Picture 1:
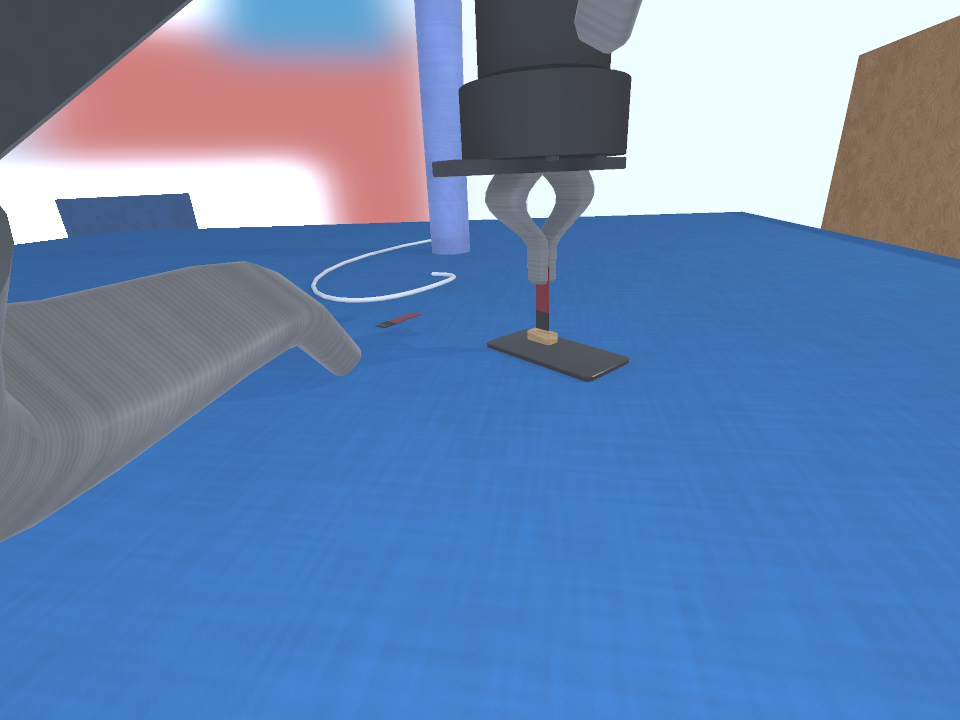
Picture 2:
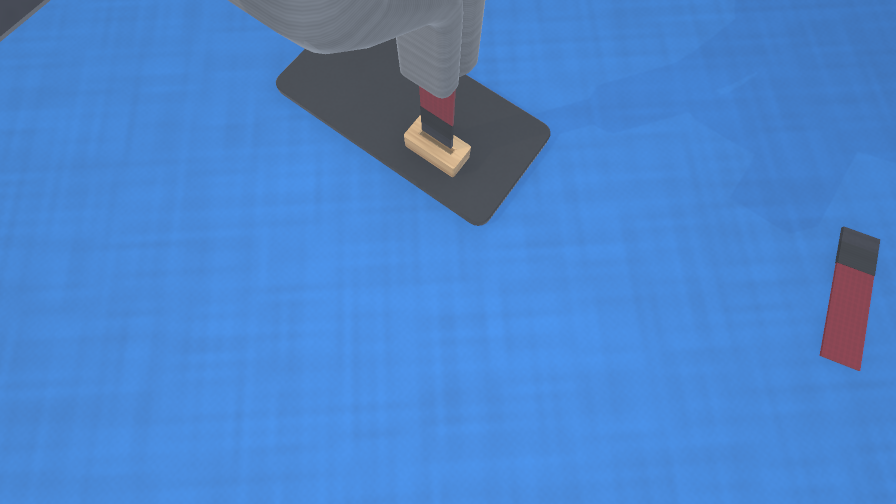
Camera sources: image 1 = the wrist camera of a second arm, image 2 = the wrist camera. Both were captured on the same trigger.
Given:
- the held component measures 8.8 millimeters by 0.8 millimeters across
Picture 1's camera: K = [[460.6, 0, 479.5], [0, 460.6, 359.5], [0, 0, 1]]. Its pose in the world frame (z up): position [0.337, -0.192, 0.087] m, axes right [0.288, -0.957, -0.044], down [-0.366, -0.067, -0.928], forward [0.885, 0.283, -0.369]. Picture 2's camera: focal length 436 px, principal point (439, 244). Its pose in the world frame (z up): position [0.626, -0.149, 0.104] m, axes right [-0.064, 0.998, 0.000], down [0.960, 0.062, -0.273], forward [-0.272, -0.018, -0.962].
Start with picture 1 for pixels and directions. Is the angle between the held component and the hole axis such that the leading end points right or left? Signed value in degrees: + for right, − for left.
0
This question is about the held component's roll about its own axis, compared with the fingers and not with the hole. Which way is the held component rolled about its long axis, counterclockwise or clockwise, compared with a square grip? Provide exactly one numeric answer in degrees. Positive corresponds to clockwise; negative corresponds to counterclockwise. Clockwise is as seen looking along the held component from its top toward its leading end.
0
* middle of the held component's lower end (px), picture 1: (542, 329)
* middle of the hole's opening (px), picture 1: (542, 331)
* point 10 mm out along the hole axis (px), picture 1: (542, 313)
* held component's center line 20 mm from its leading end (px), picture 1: (542, 292)
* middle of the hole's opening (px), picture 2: (437, 141)
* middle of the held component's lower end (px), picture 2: (437, 138)
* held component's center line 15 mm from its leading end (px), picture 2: (436, 102)
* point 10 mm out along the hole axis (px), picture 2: (437, 118)
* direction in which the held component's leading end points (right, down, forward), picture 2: [0.00, 0.27, 0.96]
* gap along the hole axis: 1.4 mm
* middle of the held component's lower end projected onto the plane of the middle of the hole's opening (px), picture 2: (437, 141)
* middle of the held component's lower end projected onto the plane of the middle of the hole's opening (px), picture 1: (542, 331)
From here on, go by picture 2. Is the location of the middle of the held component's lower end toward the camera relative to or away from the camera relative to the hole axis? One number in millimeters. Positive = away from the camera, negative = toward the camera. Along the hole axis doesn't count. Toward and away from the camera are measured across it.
0.0
